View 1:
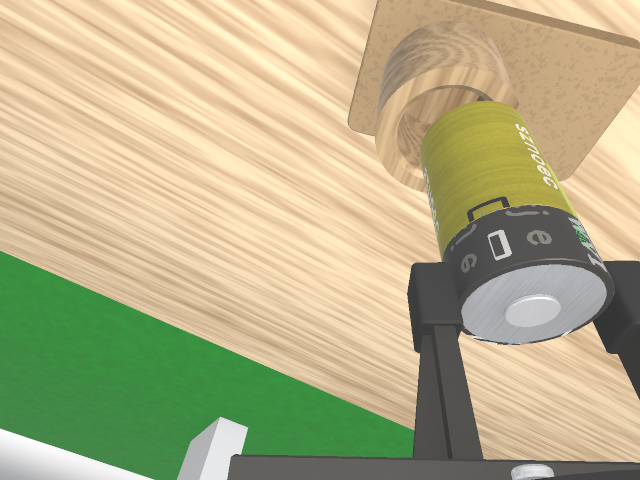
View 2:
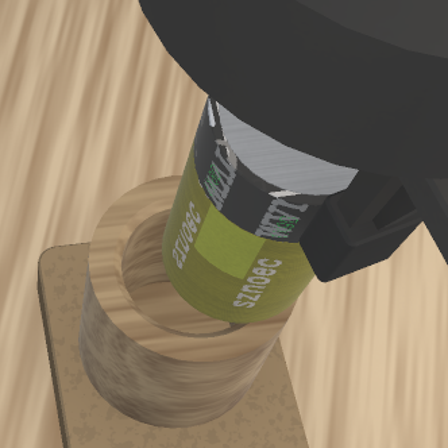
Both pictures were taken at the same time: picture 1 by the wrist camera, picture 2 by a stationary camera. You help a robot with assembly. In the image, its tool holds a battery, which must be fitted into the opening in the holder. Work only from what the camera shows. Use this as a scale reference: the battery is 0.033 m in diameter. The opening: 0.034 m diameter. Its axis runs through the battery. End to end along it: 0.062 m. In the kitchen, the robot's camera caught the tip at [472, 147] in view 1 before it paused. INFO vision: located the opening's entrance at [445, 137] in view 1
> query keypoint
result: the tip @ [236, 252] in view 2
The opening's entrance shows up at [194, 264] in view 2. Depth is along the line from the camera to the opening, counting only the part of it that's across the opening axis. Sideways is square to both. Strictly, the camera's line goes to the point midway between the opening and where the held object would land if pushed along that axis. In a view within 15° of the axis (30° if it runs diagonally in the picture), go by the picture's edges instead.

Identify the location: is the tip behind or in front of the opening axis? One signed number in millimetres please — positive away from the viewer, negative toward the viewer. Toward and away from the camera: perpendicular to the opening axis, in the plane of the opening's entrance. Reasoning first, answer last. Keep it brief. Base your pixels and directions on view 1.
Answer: View 1: tip at [472, 147], opening at [445, 137]
View 2: tip at [236, 252], opening at [194, 264]
Let g be the gap along the axis, d the offset away from view 1's camera, and s the offset to the right in view 1
s ≈ 7.7 mm
In view 1 it looks 4.6 mm out along the axis: 0.51 g + 0.86 d - 0.04 s = 4.6
In view 2 it looks 5.2 mm out along the axis: 0.5 g - 0.73 d - 0.46 s = 5.2
Solving: g = 13.8 mm, d = -2.5 mm
Final answer: -2.5
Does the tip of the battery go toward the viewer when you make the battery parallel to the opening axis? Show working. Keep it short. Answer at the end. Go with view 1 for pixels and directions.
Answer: Tip at [472, 147]
50 mm back along its center line: [516, 269]
If it were straight, that would be at [493, 260]
The difference has a component of 12.6 px away from the viewer
At about 2.88 px/mm, that's 12.6 / 2.88 = 4.4 mm
Its tail end leans asin(4.4 / 50) = 5° that way, so its tip points toward the viewer
Final answer: No
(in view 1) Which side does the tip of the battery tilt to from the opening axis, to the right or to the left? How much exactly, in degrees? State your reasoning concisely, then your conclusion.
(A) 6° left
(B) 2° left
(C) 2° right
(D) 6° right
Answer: Tip at [472, 147]
50 mm back along its center line: [516, 269]
If it were straight, that would be at [493, 260]
The difference has a component of 22.0 px to the right
At about 4.59 px/mm, that's 22.0 / 4.59 = 4.8 mm
Its tail end leans asin(4.8 / 50) = 6° that way, so its tip points to the left
Final answer: A
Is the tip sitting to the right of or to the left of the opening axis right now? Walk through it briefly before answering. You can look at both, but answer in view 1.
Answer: Tip at [472, 147], opening at [445, 137]
Gap along the axis ≈ 13.8 mm
Pushed straight in, it lands at [468, 126]
Its miss has a component of 23.8 px to the right
Scale that way ≈ 3.07 px/mm
Offset = 23.8 / 3.07 = 7.8 mm
Final answer: Right
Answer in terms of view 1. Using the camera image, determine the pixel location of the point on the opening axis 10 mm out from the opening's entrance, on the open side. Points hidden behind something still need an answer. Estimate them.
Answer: [447, 152]
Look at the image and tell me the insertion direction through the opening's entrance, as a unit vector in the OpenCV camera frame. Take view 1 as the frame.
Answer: [0.15, -0.69, 0.71]
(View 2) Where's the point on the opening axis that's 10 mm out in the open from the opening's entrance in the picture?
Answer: [201, 242]
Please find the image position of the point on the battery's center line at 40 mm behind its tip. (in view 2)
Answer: [279, 169]
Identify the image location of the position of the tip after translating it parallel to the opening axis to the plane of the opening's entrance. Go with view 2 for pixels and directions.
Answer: [224, 281]
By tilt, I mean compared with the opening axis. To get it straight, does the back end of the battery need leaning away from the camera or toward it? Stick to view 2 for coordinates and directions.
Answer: Away from the camera
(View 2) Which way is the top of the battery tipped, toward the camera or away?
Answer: toward
